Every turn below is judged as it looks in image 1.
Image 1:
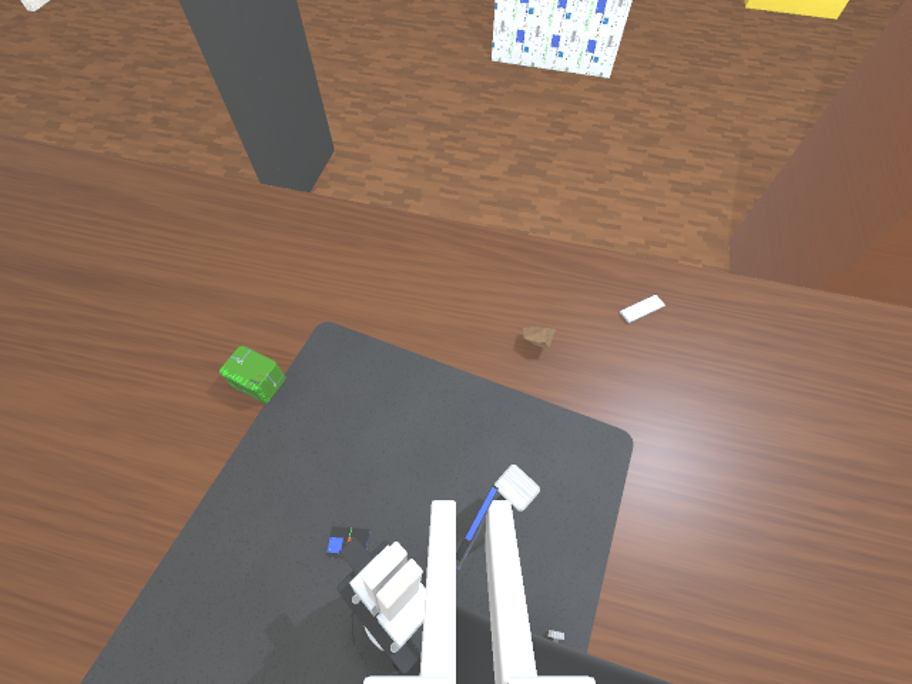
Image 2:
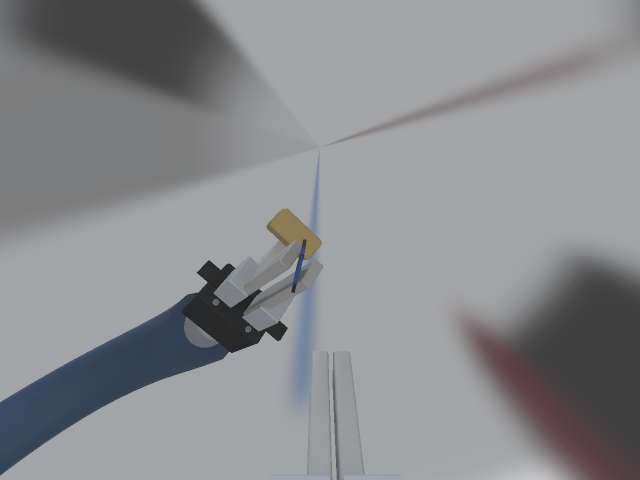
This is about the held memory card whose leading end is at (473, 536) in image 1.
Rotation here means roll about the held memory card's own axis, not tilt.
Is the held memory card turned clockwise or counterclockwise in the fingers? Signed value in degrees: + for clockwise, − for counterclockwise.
30
